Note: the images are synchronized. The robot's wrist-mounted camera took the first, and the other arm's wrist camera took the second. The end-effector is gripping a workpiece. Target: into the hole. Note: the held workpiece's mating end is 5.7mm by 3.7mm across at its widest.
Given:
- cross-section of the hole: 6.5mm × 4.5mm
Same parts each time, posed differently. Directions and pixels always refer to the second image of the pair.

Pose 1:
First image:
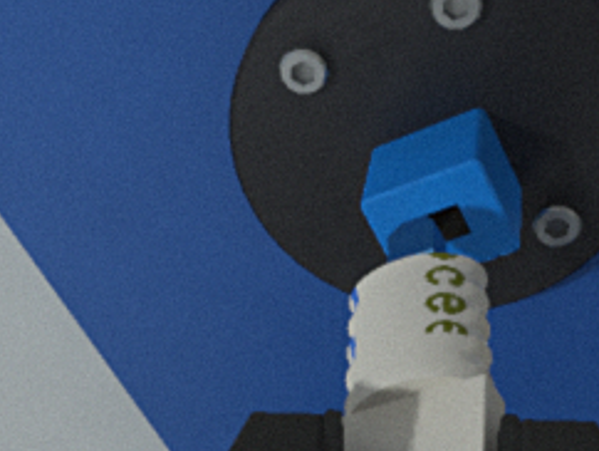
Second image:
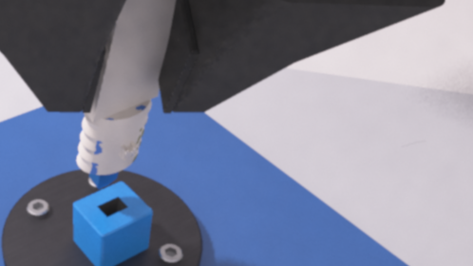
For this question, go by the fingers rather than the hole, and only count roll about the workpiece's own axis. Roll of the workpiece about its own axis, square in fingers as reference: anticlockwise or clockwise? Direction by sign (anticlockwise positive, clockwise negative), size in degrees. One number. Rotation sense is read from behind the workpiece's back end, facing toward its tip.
27.1

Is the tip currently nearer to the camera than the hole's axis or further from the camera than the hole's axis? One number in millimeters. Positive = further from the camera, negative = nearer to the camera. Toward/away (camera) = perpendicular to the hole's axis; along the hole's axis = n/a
2.7

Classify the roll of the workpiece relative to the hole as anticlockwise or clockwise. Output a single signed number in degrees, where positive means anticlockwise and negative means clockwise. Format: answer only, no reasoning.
0.5

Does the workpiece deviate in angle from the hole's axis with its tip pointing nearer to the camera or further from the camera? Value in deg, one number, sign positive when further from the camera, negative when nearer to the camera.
8.6
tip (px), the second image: [101, 184]

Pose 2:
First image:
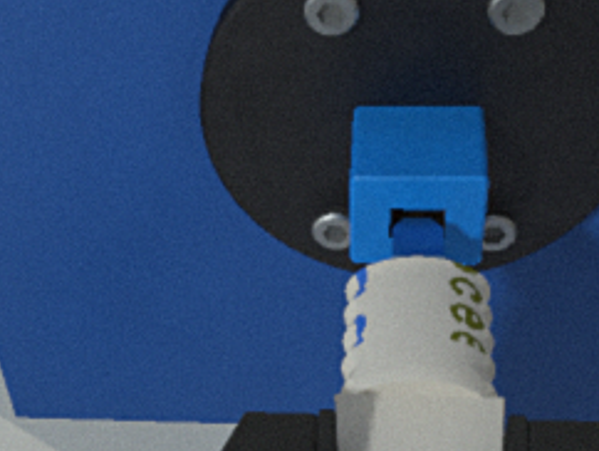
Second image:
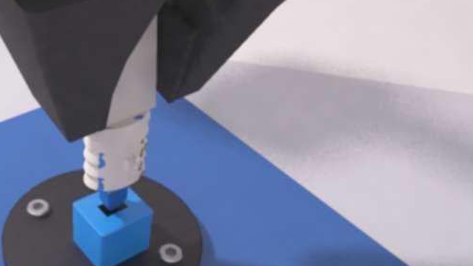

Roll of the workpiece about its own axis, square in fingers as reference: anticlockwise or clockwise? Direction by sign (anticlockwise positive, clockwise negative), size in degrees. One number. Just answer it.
0.0

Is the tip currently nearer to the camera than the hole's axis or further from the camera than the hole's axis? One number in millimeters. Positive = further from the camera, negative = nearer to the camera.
0.0

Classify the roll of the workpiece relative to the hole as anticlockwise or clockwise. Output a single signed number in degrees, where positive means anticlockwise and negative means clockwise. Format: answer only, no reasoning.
0.0

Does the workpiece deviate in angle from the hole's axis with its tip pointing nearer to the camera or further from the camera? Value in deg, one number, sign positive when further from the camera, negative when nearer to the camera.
0.0
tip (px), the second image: [112, 206]
